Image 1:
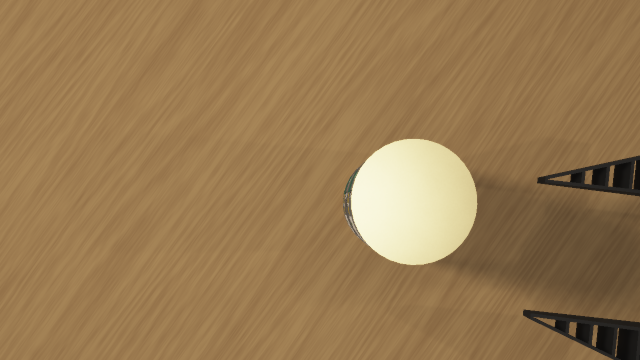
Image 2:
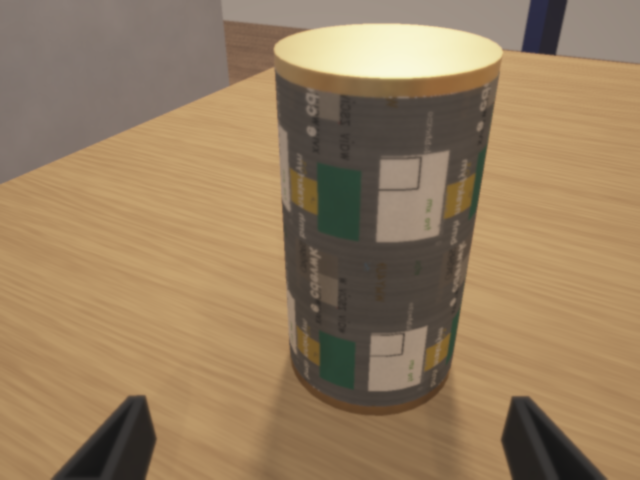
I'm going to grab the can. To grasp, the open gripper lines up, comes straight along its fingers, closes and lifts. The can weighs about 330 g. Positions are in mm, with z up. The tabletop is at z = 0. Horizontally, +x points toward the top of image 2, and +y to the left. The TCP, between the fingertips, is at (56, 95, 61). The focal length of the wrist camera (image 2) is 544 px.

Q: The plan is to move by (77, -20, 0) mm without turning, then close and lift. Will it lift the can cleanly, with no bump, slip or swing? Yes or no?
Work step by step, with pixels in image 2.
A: Open fingertips: (269, 236) and (501, 235)
Their height above the table: 61 mm
Way in: clear.
The fingers overlap it by 25 mm from their tips.
Width at the pads: 63 mm
Once gripped, the pads press on it about 10° from head-on.
Weight: about 330 g
Center of mass: (376, 224)
The pads can hold that.
Answer: Yes

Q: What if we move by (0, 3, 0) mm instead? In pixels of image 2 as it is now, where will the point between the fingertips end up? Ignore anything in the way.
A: (313, 418)

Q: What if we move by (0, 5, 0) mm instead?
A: (305, 418)
